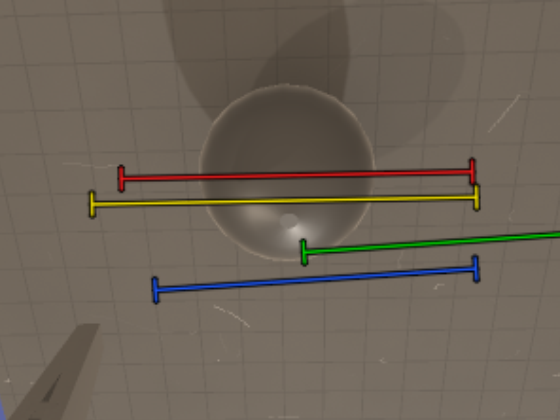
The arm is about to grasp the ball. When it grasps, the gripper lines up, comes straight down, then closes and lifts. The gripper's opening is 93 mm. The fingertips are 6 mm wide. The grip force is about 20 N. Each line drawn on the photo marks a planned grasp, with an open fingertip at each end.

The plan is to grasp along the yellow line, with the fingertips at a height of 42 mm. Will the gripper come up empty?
Yes.
